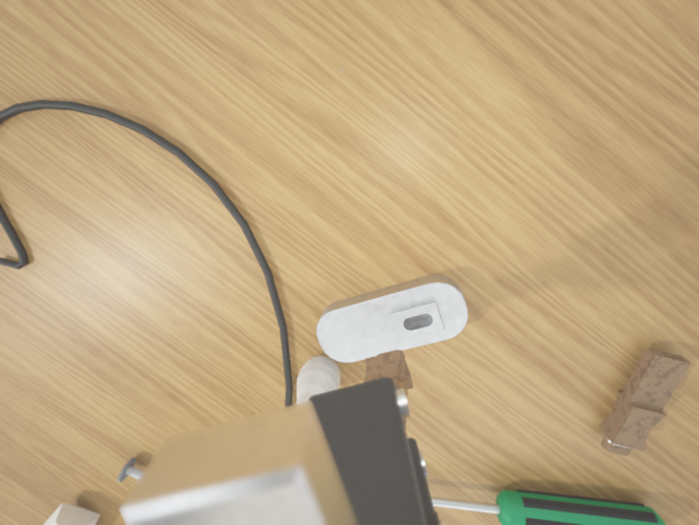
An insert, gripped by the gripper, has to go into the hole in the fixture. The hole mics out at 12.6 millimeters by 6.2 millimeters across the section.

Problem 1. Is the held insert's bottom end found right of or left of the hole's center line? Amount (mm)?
11 mm left
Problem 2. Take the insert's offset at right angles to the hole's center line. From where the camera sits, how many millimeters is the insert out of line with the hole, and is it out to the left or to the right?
11 mm, to the left
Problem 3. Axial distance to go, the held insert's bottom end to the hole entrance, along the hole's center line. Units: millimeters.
21 mm
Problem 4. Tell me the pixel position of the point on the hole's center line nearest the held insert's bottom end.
[420, 349]
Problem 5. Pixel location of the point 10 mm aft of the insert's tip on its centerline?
[387, 372]
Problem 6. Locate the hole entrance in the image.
[417, 322]
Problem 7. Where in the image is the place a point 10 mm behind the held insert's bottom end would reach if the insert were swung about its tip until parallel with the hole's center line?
[388, 373]
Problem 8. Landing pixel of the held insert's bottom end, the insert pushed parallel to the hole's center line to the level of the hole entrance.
[391, 329]
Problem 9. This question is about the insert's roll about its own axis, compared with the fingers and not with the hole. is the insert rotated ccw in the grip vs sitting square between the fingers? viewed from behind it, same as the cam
yes
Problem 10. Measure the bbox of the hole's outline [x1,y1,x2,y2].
[403, 313, 432, 330]
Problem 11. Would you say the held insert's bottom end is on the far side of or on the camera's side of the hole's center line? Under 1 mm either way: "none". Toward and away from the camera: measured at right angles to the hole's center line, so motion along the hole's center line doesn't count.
Far side
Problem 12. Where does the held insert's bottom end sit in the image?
[389, 357]
